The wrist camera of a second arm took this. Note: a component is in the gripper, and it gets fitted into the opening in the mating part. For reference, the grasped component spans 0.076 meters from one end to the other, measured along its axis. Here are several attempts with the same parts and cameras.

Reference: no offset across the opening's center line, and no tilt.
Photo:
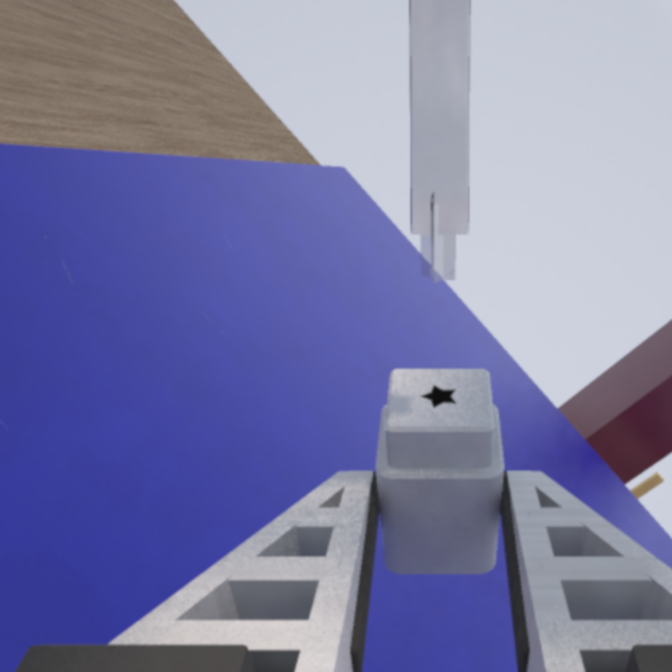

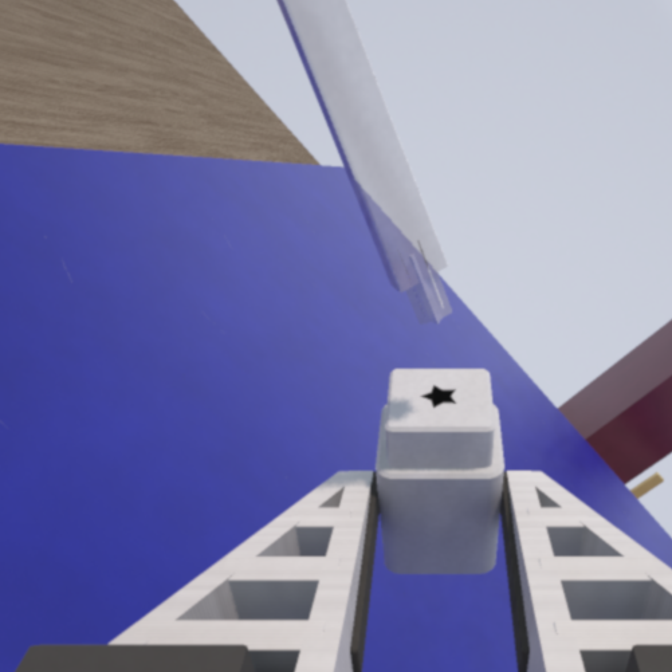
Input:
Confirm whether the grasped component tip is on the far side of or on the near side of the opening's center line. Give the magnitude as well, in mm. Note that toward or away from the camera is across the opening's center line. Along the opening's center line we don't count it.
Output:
near side, 2 mm
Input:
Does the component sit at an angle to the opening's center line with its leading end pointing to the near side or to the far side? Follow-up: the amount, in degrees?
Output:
far side, 1°
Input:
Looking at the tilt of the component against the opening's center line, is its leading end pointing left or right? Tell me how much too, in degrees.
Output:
right, 19°
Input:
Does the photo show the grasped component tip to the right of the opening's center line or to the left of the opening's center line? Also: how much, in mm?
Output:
0 mm
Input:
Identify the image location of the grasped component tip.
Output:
(435, 316)
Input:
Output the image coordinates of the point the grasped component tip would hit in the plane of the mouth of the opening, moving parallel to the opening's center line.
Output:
(435, 404)
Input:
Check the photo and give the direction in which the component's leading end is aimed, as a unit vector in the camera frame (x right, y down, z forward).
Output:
[0.32, 0.69, 0.64]

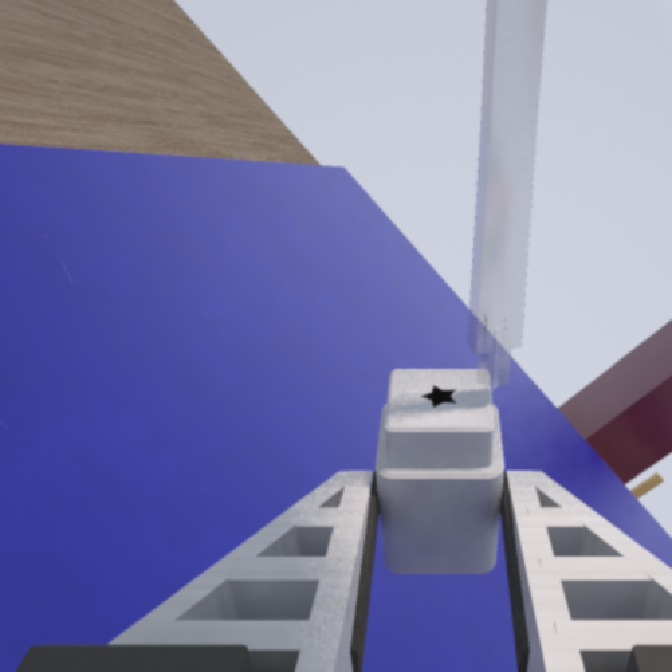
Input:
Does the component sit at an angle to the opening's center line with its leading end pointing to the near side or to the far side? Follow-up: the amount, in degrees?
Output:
0°
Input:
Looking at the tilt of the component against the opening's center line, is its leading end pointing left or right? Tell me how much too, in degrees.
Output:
0°
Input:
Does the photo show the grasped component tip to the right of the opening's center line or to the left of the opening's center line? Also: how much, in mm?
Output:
right, 6 mm
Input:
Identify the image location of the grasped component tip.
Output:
(492, 381)
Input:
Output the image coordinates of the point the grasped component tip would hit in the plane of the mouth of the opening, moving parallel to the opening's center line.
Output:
(491, 396)
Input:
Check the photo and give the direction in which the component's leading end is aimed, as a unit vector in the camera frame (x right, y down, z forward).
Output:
[0.00, 0.74, 0.67]
